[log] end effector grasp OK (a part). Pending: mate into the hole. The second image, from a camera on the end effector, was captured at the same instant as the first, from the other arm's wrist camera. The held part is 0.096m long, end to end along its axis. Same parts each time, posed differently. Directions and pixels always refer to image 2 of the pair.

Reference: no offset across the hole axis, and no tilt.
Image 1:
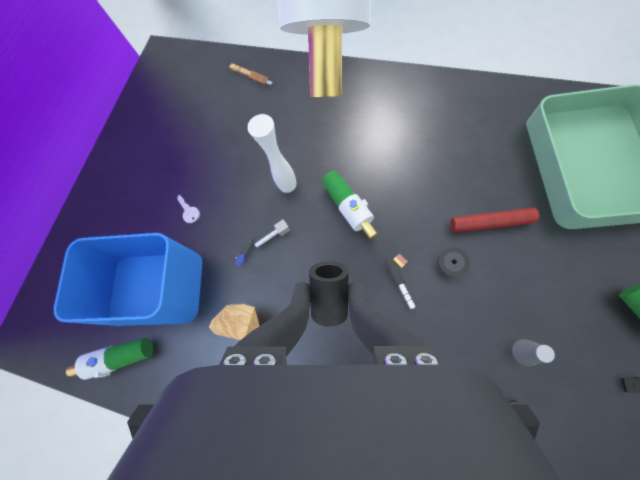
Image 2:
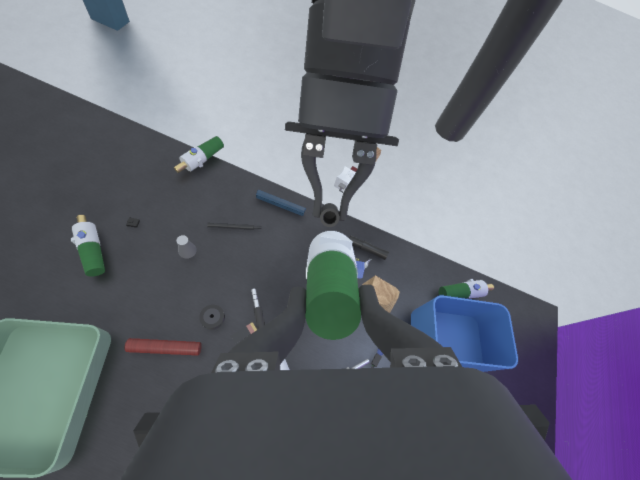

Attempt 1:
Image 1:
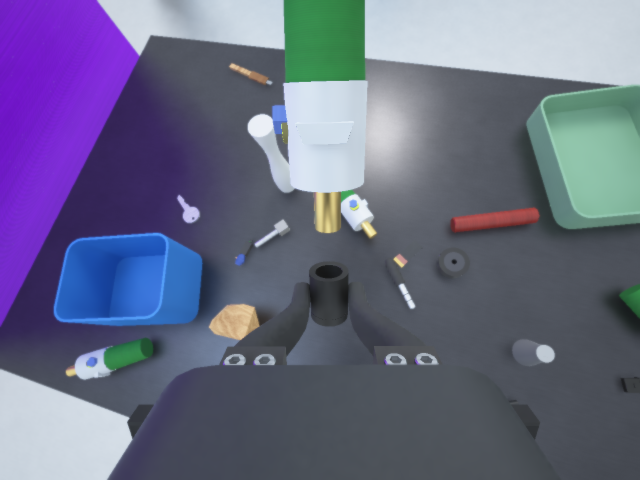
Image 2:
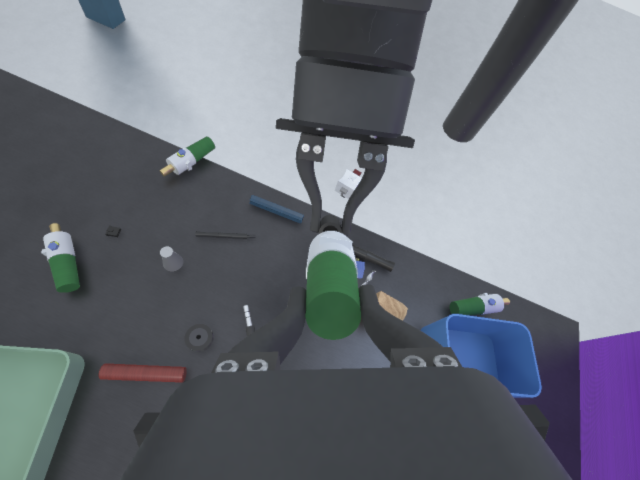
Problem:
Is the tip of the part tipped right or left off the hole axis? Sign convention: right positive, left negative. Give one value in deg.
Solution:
0
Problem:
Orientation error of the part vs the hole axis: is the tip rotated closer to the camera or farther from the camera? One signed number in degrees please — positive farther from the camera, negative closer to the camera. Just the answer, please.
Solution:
0
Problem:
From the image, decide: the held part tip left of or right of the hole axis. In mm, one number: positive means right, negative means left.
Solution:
0.0
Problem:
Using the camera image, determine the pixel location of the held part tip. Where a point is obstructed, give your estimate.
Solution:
(330, 242)
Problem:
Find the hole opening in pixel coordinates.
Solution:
(330, 233)
